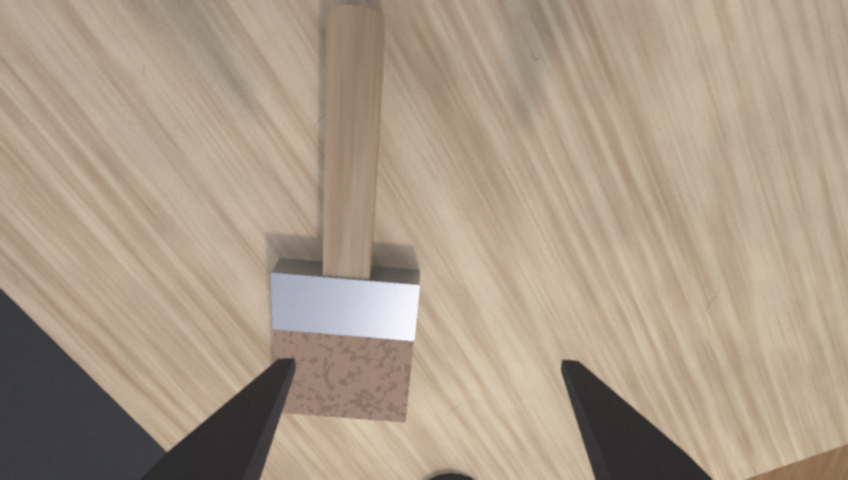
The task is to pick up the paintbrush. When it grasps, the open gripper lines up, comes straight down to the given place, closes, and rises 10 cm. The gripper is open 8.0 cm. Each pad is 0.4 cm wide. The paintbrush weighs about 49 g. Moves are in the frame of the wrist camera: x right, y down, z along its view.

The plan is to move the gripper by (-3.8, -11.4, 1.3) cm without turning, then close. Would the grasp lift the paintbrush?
No.

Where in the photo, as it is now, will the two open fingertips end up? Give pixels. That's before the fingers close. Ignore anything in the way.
(188, 5) and (434, 5)
